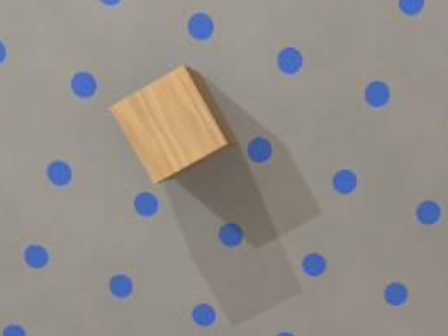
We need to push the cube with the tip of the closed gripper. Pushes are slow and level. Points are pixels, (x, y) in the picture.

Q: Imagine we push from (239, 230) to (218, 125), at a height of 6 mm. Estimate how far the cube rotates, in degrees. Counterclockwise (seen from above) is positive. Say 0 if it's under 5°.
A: 23
